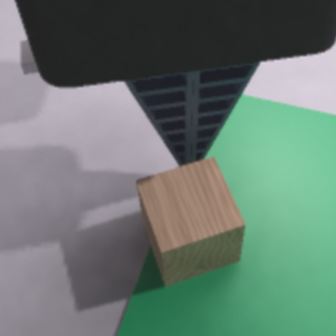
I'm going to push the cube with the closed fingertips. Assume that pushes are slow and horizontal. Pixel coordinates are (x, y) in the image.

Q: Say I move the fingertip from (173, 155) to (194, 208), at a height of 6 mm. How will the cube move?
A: It slides, and turns clockwise by about 10° (seen from above).
